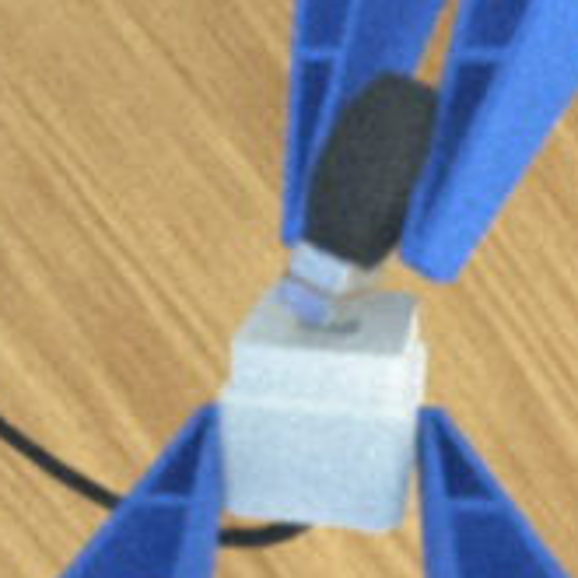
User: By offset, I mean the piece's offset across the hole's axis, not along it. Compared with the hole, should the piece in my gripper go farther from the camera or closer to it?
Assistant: It should go farther from the camera.
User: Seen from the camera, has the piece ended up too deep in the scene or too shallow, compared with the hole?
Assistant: Too shallow
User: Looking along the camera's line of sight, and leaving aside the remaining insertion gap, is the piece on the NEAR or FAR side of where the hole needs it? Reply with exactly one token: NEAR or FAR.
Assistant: NEAR
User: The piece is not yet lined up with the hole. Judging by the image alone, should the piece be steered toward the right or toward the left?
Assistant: Toward the right
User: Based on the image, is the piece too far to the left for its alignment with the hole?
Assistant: Yes
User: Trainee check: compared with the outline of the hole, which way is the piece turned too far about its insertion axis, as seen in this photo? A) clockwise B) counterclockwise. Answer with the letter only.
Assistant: A
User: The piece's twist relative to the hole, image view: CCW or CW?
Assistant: CW
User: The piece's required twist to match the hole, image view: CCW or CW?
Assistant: CCW
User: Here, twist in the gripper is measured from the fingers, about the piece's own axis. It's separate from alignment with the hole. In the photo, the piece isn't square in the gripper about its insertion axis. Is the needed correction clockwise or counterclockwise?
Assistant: Clockwise
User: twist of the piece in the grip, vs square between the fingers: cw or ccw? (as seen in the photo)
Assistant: ccw
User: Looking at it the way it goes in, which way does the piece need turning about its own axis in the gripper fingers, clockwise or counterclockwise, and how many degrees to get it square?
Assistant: 10.9° clockwise
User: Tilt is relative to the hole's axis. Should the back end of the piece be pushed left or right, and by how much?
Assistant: Left, 17.8°
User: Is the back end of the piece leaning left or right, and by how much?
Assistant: Right, 17.8°
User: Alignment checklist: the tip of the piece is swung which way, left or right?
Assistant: left
